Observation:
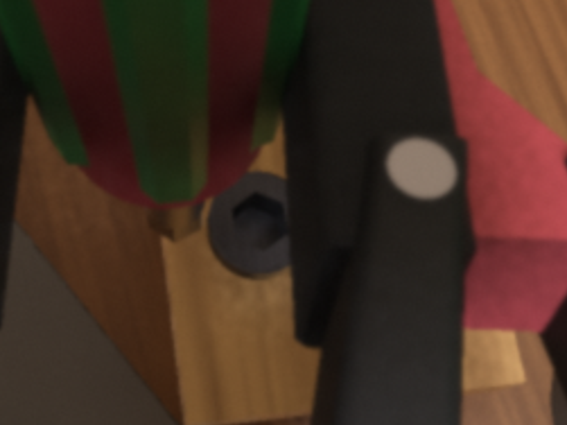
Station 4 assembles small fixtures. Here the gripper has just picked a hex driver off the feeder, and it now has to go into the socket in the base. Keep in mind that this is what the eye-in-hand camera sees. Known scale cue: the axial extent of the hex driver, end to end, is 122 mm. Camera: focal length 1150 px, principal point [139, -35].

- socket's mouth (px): [259, 221]
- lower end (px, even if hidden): [175, 213]
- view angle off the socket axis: 13°
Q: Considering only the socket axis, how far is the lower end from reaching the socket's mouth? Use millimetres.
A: Hard to tell from nearly end-on: roughly 0 to 9 mm. A side view would help.
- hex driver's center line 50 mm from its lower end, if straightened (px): [186, 104]
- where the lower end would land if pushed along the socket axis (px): [174, 222]
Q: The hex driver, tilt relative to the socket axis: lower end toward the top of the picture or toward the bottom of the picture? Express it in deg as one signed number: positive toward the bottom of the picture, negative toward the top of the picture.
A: 0
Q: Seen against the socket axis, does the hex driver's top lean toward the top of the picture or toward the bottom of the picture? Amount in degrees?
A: 0°
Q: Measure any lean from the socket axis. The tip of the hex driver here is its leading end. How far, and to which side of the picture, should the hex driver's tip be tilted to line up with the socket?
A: 2° to the left
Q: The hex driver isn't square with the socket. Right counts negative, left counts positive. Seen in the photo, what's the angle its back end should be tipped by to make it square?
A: -2°
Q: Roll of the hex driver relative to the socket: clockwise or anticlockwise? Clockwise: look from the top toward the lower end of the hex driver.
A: clockwise
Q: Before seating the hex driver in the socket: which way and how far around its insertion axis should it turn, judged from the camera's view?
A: counterclockwise 9°
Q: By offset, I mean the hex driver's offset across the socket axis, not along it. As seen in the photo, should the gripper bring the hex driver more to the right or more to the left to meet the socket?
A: It should bring it more to the right.
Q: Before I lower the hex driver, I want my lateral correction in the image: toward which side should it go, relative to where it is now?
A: The right.
